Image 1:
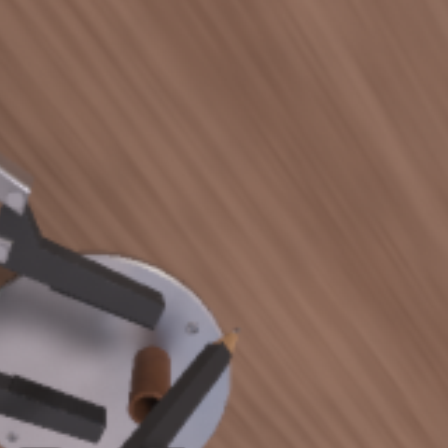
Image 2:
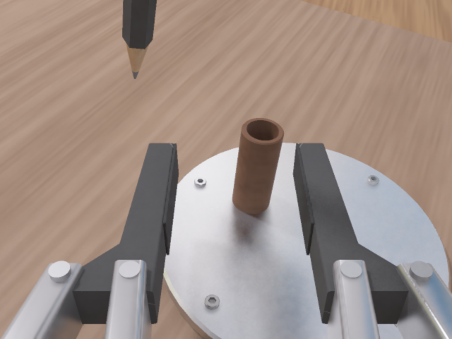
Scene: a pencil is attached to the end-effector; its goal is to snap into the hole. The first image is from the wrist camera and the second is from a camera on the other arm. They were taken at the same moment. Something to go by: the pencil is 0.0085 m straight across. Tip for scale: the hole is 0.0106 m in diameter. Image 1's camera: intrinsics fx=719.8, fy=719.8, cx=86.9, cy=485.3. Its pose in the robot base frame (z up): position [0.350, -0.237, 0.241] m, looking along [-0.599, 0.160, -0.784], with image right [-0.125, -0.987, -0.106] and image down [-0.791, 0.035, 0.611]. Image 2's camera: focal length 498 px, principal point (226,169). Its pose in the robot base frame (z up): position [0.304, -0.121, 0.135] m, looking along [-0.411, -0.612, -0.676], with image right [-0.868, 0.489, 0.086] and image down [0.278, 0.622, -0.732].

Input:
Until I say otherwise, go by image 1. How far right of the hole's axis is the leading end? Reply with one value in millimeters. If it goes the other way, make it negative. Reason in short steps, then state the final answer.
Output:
Leading end at (238,329), hole at (148,410)
Gap along the axis ≈ 10.0 mm
Pushed straight in, it lands at (236,314)
Its miss has a component of 88.6 px right
Scale that way ≈ 3.23 px/mm
Offset = 88.6 / 3.23 = 27.4 mm
Final answer: +27.4
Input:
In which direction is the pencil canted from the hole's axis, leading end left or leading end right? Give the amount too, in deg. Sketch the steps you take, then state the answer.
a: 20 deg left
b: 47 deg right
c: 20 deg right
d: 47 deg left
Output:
Leading end at (238,329)
50 mm back along its center line: (174,410)
If it were straight, that would be at (250,424)
The difference has a component of 76.1 px left
At about 4.34 px/mm, that's 76.1 / 4.34 = 17.5 mm
Its back end leans asin(17.5 / 50) = 20° that way, so its leading end points right
Final answer: c
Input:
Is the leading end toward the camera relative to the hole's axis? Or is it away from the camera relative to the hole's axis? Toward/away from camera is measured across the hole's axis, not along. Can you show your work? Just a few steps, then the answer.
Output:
Image 1: leading end at (238,329), hole at (148,410)
Image 2: leading end at (134,77), hole at (262,130)
Let g be the gap along the axis, d the offset away from image 1's camera, and s the offset to the right in image 1
s ≈ 27.5 mm
In image 1 it looks -24.6 mm out along the axis: 0.53 g + 0.84 d - 0.09 s = -24.6
In image 2 it looks 9.5 mm out along the axis: 0.79 g + 0.37 d + 0.49 s = 9.5
Solving: g = 10.4 mm, d = -32.9 mm
Final answer: toward
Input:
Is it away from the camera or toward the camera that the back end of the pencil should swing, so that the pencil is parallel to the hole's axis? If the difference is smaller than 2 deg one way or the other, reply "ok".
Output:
away
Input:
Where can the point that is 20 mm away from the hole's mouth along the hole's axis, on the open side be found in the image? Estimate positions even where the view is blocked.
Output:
(145,444)
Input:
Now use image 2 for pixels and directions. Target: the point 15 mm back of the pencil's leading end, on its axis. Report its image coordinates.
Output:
(137,46)
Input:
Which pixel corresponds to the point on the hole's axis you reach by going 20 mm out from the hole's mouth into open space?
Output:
(272,76)
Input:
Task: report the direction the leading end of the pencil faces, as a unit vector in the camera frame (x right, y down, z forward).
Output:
[-0.20, 0.45, 0.87]
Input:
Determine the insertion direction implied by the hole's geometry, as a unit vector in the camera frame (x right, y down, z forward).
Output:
[-0.09, 0.73, 0.68]
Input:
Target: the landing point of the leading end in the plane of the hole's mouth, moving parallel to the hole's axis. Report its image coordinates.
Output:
(136,104)
